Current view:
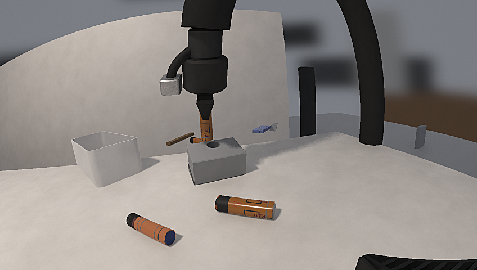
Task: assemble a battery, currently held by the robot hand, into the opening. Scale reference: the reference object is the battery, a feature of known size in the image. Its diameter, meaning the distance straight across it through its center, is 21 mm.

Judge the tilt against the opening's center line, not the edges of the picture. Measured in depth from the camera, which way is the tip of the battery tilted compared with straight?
Toward the camera
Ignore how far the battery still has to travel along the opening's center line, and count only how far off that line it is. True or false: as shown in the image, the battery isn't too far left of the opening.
False
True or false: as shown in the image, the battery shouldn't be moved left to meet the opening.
True
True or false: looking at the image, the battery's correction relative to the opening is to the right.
True
